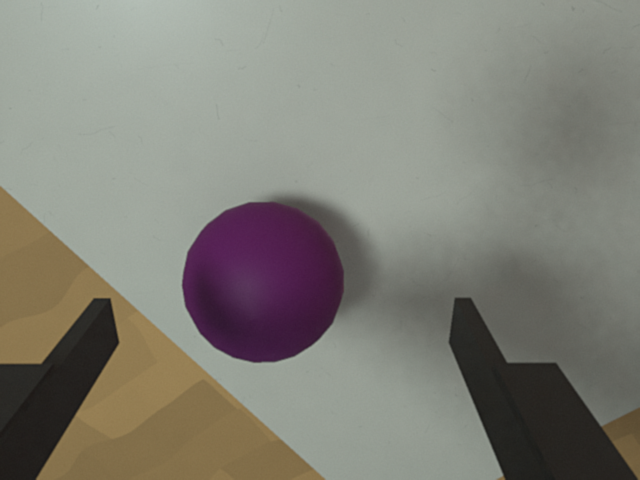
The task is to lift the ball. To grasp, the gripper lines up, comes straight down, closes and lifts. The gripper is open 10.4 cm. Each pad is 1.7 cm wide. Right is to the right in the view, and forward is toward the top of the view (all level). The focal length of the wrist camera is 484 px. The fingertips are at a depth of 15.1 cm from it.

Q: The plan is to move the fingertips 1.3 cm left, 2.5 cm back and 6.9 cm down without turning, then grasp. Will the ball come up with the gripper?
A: Yes.
